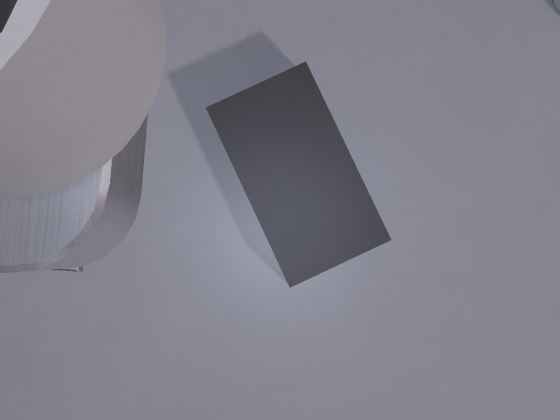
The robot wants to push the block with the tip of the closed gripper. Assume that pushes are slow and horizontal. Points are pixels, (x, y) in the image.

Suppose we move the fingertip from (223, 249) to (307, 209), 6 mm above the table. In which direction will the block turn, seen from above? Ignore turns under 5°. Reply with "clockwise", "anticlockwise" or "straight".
anticlockwise
